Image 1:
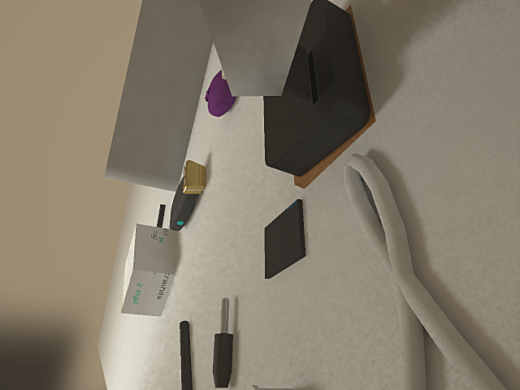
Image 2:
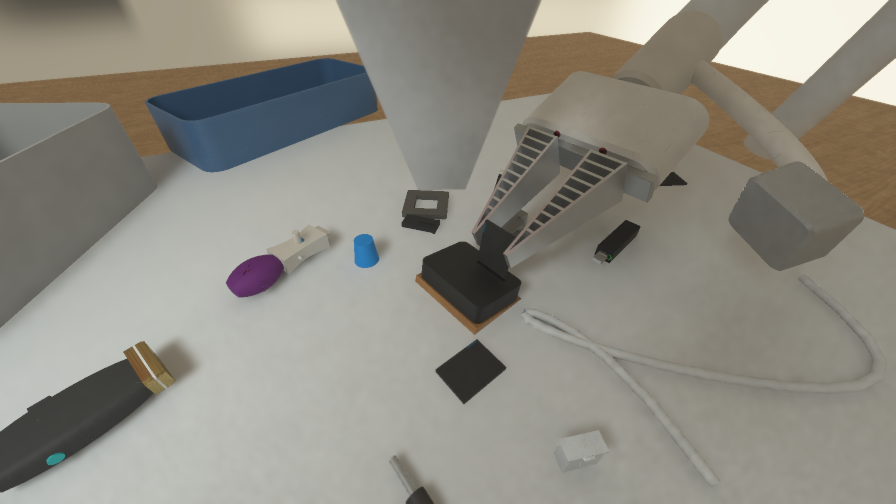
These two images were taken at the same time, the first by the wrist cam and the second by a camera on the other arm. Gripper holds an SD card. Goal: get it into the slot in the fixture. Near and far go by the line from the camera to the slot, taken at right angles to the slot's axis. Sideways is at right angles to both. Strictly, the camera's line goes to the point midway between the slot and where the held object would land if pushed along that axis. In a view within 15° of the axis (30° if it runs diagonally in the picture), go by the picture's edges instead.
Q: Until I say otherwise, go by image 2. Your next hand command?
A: It's lined up and straight, so guide it straight in.
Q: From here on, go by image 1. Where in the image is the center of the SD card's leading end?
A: (307,74)
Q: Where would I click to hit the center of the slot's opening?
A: (312,76)
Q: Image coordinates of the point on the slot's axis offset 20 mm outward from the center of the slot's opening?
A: (263,52)
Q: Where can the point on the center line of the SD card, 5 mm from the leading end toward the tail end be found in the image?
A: (295,68)
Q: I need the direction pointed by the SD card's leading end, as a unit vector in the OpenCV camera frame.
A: [0.86, 0.25, 0.45]
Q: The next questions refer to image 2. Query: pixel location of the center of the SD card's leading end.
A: (491,268)
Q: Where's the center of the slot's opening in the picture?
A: (490,270)
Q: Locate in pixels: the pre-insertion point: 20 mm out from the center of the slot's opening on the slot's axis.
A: (496,246)
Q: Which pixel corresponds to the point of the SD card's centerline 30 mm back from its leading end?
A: (499,230)
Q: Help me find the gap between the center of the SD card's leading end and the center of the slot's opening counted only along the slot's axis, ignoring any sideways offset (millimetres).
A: 2.3 mm
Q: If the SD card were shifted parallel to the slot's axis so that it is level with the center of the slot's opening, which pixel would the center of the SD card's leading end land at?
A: (490,270)
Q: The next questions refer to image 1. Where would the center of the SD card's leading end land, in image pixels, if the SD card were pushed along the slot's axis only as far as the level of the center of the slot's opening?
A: (312,76)
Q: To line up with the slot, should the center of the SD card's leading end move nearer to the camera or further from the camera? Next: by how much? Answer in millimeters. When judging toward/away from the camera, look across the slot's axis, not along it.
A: 0.0 mm
